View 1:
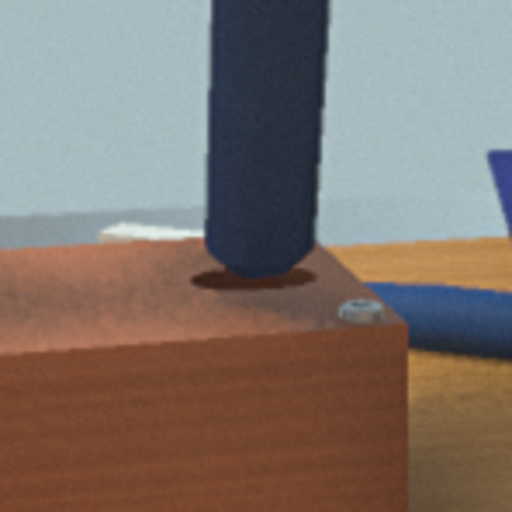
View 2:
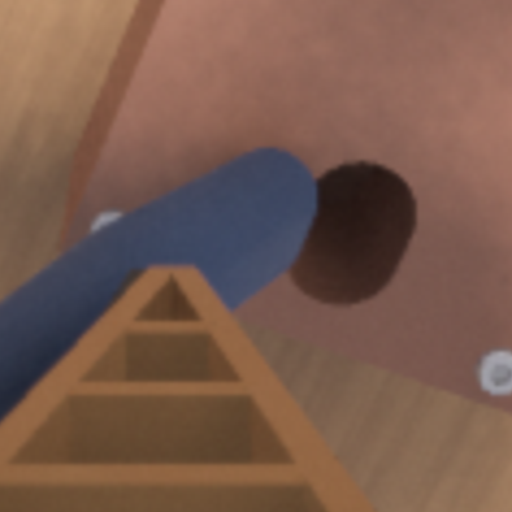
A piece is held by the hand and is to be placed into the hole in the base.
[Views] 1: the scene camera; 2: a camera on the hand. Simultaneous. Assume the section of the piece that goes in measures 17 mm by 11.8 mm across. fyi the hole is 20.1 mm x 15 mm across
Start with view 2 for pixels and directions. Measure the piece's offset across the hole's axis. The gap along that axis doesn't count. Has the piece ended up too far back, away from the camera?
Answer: No
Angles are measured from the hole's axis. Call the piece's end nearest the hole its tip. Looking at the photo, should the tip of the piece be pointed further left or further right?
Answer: It should be pointed further left.
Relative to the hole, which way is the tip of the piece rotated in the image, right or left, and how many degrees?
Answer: Right, 19 degrees
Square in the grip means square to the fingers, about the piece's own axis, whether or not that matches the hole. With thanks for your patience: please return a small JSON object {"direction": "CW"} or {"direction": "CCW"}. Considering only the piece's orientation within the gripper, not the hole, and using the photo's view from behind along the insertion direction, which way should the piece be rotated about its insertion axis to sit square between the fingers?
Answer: {"direction": "CCW"}
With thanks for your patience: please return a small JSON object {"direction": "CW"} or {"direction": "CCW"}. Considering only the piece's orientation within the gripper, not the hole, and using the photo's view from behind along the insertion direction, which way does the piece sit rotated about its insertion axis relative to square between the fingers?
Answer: {"direction": "CW"}
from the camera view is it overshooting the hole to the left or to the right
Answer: to the left
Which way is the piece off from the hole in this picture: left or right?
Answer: left
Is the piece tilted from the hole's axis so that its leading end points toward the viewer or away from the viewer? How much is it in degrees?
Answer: away, 14°
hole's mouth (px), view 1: x=253, y=278
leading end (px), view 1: x=259, y=263
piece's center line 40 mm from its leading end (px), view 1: x=269, y=33
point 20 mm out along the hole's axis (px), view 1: x=250, y=151
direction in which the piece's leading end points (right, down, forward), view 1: [-0.09, 0.75, 0.66]
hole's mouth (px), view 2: x=351, y=234
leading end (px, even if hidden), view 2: x=273, y=208
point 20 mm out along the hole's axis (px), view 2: x=365, y=300
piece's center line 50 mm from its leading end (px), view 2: x=114, y=306
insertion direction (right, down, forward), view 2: [-0.12, -0.26, 0.96]
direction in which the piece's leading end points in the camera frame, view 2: [0.24, -0.08, 0.97]
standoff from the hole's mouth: 5 mm
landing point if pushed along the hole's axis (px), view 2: x=271, y=192
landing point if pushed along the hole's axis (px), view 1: x=260, y=296
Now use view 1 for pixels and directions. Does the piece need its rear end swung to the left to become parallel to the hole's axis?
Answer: yes
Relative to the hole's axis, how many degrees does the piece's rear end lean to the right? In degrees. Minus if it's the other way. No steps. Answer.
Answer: 3
